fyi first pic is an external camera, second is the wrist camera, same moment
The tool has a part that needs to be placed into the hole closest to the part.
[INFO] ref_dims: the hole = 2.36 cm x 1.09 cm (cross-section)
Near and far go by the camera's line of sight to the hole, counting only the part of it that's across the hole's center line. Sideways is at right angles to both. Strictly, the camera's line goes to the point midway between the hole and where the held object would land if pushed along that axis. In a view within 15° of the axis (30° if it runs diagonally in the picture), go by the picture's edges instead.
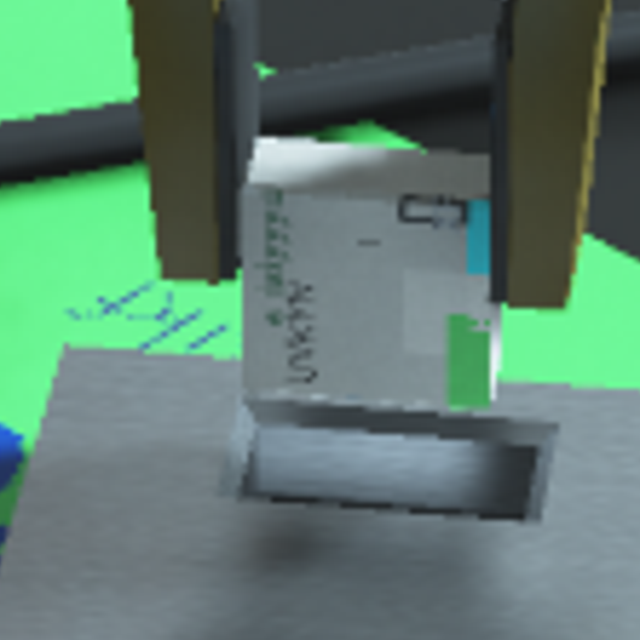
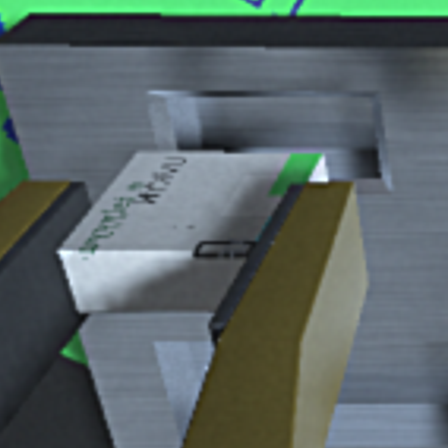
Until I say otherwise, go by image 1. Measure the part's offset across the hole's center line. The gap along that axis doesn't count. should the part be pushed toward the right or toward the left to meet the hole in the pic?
toward the right
